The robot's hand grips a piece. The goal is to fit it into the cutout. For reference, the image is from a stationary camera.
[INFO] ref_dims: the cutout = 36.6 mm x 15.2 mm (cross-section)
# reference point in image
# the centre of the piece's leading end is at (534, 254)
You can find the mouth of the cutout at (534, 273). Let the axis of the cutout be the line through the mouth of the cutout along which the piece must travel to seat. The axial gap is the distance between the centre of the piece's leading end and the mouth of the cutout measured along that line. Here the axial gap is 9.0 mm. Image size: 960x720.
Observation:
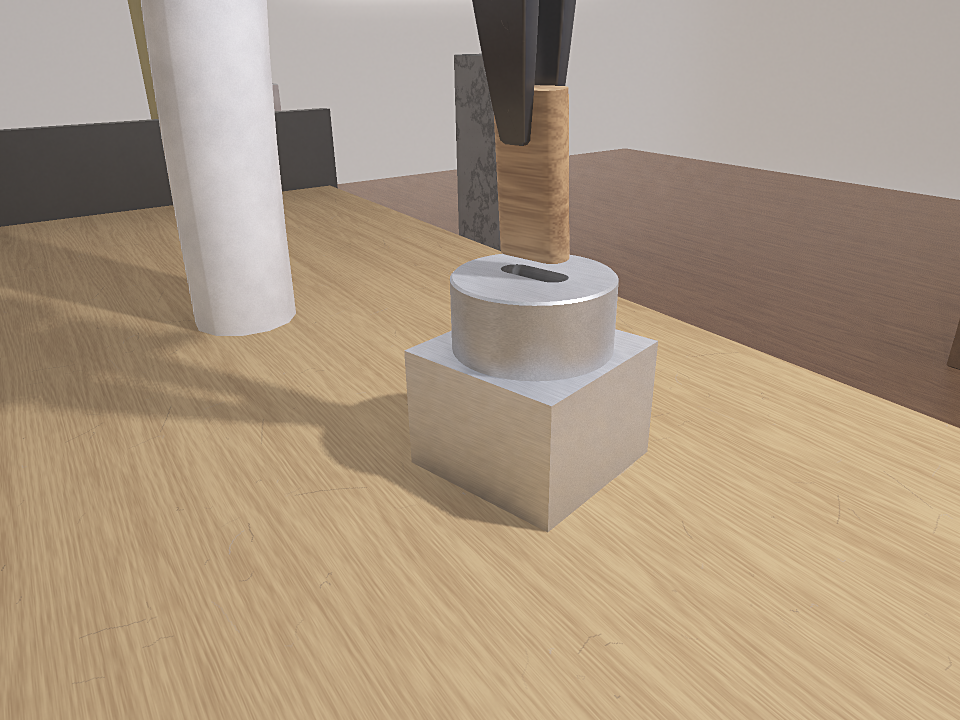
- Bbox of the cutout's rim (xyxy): [500, 264, 568, 282]
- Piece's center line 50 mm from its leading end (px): (531, 144)
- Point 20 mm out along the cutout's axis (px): (534, 231)
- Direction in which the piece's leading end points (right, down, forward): [0.06, 0.88, 0.46]
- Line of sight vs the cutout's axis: 72.5°
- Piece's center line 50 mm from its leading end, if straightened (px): (536, 143)
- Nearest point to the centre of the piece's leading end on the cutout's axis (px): (534, 254)
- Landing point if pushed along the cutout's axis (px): (533, 272)
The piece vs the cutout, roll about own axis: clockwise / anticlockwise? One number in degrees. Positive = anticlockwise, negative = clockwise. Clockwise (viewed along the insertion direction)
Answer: 0.0
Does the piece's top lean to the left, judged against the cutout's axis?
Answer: Yes
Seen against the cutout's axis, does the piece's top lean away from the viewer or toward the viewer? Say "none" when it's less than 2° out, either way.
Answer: Toward
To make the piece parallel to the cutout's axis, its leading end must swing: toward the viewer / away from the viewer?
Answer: Toward
